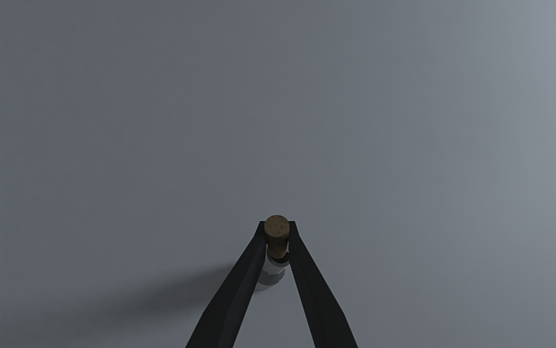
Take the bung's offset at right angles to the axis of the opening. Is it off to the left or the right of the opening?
left

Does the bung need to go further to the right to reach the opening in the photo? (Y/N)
Y

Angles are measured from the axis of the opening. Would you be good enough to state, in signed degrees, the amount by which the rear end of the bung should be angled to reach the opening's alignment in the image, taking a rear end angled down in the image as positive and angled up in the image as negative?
+15°

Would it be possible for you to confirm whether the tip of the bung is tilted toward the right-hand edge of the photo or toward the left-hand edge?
It is tilted toward the right-hand edge.
